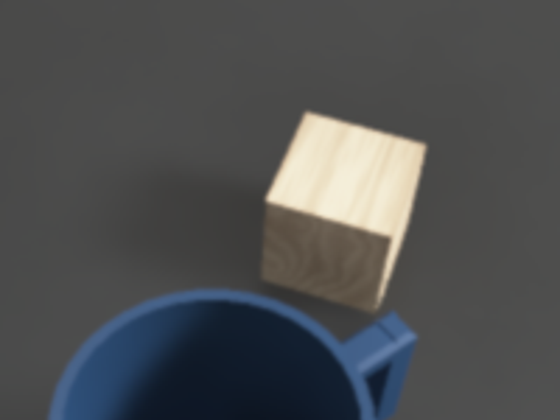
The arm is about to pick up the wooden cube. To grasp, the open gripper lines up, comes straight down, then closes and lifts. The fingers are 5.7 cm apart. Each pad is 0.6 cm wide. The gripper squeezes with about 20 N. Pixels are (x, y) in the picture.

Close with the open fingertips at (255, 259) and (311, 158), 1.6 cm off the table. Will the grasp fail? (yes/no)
no
